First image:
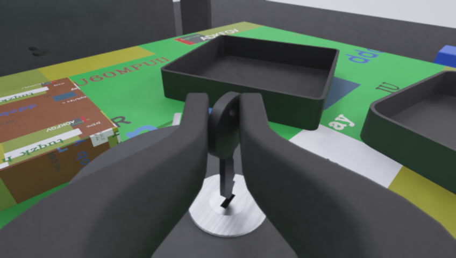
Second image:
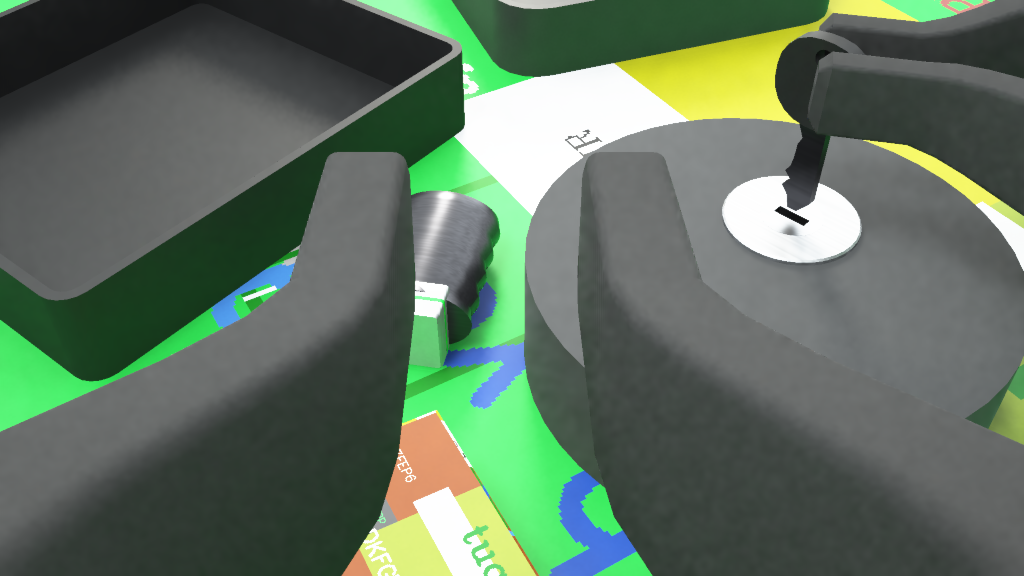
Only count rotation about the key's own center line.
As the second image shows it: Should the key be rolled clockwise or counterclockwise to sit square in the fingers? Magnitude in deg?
Counterclockwise, 31 deg

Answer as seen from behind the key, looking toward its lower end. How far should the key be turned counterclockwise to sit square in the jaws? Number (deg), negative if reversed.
31

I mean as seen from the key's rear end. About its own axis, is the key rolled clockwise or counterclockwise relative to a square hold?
Clockwise

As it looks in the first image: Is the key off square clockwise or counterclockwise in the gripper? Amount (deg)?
Clockwise, 31 deg
